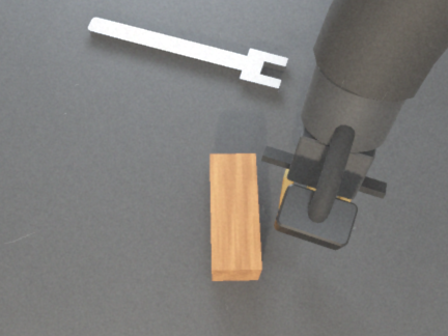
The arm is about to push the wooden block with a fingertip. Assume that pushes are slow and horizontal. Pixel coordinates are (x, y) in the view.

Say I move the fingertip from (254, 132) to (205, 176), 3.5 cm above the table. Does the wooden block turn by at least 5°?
Yes
